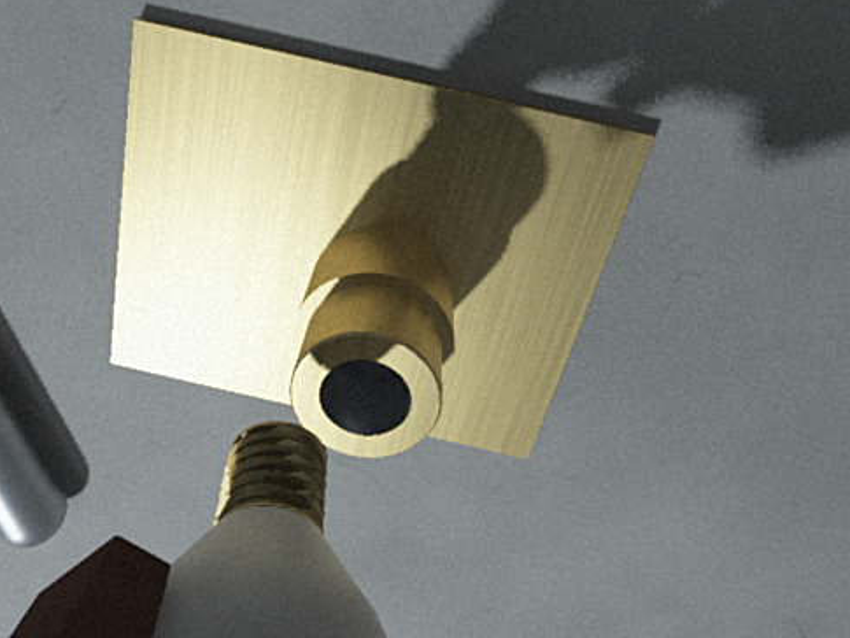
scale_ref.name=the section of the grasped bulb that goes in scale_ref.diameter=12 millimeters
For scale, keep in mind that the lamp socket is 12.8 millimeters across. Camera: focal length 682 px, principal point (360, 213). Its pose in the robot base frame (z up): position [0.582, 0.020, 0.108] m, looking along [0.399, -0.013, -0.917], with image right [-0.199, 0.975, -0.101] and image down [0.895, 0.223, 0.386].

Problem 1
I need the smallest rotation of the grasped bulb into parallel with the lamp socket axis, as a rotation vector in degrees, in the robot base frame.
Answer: [7, -5, 0]

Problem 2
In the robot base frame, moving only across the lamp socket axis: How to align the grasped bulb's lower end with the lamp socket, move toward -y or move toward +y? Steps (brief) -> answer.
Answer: Move to the right ≈ 9.2 mm, along [-0.01, 1.00, 0.00]
Move away from the viewer ≈ -1.4 mm, along [1.00, 0.01, 0.00]
y: 9.2 × 1.0 + -1.4 × 0.01 = 9.2 mm
Answer: +y

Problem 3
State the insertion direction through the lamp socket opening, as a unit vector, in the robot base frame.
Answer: [0.00, 0.00, -1.00]

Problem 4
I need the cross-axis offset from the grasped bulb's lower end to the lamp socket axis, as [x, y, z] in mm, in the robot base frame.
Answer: [-1.4, 9.2, 0.0]

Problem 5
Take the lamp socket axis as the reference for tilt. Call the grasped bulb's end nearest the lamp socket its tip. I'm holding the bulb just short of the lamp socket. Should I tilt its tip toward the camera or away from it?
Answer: Away from the camera.

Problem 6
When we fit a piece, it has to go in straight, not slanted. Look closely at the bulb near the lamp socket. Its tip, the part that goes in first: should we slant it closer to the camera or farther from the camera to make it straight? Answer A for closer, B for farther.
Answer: B

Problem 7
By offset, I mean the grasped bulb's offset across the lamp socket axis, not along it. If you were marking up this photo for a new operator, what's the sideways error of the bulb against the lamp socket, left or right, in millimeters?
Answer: Left, 9.2 mm

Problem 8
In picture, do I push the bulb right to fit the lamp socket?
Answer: Yes

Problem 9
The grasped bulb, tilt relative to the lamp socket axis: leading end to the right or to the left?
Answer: left

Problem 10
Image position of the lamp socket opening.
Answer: (364, 398)

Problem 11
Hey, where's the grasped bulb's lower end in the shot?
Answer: (278, 453)

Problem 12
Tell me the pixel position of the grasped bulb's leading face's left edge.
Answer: (231, 447)

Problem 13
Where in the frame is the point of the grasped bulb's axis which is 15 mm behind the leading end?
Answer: (263, 570)

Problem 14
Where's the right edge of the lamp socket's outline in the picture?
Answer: (410, 409)

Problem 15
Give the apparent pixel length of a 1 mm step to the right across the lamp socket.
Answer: 7.4

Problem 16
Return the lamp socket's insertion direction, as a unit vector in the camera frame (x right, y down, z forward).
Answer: [0.10, -0.39, 0.92]

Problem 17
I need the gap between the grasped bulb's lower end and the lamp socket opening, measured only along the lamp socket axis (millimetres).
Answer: 11.9

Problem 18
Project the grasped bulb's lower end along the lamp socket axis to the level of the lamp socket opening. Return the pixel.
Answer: (297, 391)
